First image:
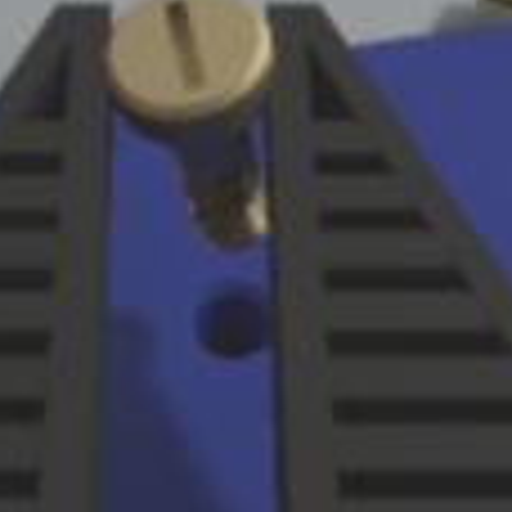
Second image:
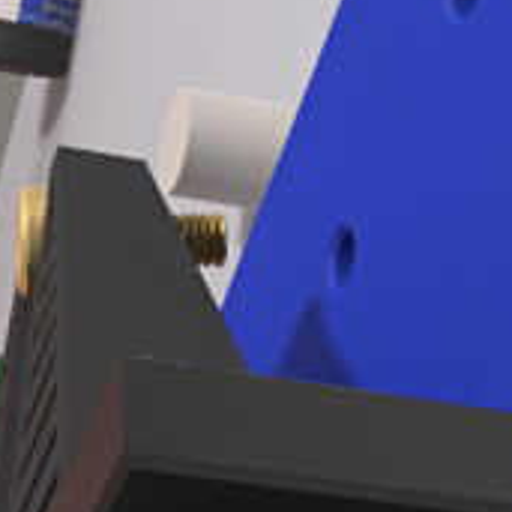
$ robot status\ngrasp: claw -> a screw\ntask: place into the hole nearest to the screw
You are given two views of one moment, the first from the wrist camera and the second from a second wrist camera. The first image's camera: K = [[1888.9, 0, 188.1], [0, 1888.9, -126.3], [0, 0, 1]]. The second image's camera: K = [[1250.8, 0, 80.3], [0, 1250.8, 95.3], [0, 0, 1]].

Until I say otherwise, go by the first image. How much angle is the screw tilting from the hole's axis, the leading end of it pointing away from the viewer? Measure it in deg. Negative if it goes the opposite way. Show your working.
Leading end at (234, 218)
20 mm back along its center line: (188, 57)
If it were straight, that would be at (239, 38)
The difference has a component of 17.4 px toward the viewer
At about 10.97 px/mm, that's 17.4 / 10.97 = 1.6 mm
Its tail end leans asin(1.6 / 20) = 5° that way, so its leading end points away from the viewer
So: +5
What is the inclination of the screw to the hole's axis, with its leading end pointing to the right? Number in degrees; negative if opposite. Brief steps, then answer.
Leading end at (234, 218)
20 mm back along its center line: (188, 57)
If it were straight, that would be at (239, 38)
The difference has a component of 50.1 px to the left
At about 14.75 px/mm, that's 50.1 / 14.75 = 3.4 mm
Its tail end leans asin(3.4 / 20) = 10° that way, so its leading end points to the right
So: +10
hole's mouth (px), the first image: (231, 320)
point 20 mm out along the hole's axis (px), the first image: (236, 161)
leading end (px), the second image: (222, 240)
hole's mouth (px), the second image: (339, 259)
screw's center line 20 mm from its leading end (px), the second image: (33, 242)
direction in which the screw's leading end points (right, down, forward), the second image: [1.00, 0.00, 0.10]
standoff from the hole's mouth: 13.2 mm
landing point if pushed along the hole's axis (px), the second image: (339, 259)
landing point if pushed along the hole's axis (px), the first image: (231, 320)
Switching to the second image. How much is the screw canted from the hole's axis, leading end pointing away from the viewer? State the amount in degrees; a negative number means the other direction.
-5
